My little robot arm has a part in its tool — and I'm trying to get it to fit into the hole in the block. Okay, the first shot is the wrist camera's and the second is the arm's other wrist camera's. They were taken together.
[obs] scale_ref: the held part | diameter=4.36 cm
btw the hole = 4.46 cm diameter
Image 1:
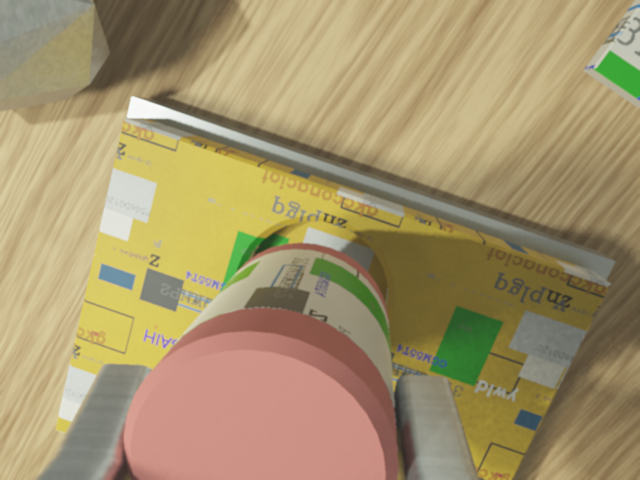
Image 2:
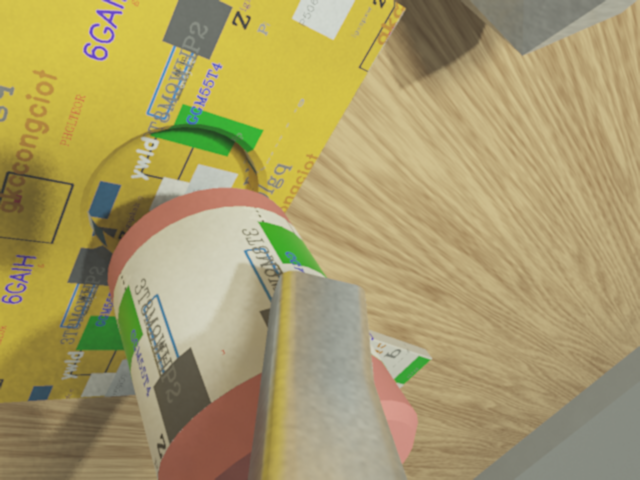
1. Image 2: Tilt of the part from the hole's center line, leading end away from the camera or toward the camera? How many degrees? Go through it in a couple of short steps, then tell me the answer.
If it were straight, the part would be seen about 46° from end-on
It's seen about 46° from end-on
Its rear end leans 46 - 46 = 0°
=> 0 degrees
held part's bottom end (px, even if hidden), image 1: (304, 321)
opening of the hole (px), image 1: (313, 295)
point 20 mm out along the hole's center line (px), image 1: (304, 320)
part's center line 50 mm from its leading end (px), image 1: (266, 434)
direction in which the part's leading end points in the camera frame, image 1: [0.10, -0.23, 0.97]
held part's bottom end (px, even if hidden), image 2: (204, 259)
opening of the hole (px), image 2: (181, 207)
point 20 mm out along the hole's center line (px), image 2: (203, 257)
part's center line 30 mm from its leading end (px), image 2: (249, 358)
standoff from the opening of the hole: 20.6 mm
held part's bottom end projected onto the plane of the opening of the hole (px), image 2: (181, 207)
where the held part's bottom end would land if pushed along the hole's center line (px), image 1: (313, 295)

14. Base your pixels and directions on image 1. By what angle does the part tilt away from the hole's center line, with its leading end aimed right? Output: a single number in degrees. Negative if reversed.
0
